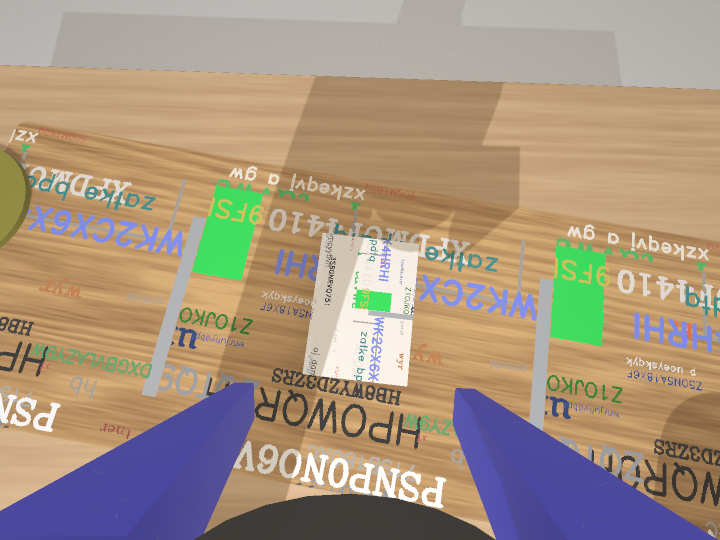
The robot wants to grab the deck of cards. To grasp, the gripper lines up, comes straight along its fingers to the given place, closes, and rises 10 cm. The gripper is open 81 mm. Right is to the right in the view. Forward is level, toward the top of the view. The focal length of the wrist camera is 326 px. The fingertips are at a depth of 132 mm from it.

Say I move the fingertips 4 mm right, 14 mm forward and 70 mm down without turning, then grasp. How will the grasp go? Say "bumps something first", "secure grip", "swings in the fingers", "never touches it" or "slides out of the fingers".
secure grip

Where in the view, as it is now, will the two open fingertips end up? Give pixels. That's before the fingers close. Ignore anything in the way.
[296, 353] and [426, 356]
